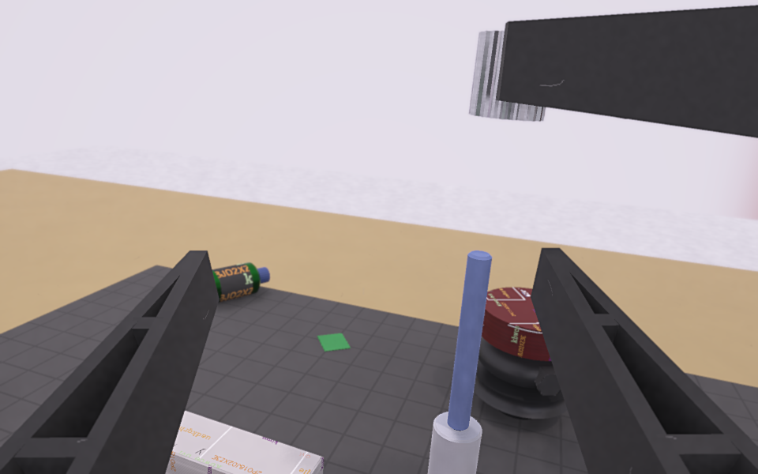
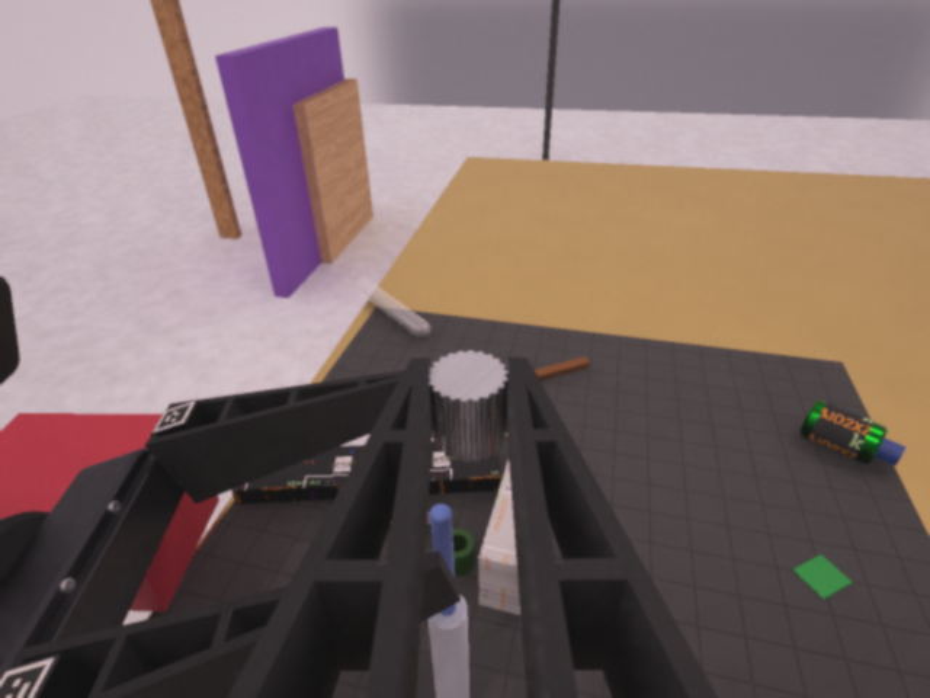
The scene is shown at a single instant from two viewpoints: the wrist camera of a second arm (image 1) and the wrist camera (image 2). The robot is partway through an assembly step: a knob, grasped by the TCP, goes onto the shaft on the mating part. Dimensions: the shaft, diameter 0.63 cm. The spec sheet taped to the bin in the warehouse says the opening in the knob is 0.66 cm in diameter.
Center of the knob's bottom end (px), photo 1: (505, 117)
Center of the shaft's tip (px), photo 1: (480, 253)
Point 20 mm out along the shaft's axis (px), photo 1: (490, 177)
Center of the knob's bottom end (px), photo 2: (469, 434)
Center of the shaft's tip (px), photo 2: (440, 511)
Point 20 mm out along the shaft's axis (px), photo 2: (437, 464)
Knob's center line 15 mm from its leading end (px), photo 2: (468, 389)
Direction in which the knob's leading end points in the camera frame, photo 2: [0.03, 0.81, 0.59]
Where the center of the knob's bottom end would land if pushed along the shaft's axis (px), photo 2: (471, 520)
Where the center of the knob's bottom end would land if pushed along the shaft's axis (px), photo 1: (488, 244)
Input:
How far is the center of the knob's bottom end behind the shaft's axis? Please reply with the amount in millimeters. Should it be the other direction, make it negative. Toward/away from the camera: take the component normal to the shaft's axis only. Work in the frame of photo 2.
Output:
-4
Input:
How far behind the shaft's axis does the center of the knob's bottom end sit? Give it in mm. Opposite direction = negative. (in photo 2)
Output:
-4
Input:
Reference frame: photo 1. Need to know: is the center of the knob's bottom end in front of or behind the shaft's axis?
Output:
Behind
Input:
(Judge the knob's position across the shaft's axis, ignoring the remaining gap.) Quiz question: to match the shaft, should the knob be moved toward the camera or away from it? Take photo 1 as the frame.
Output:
Toward it
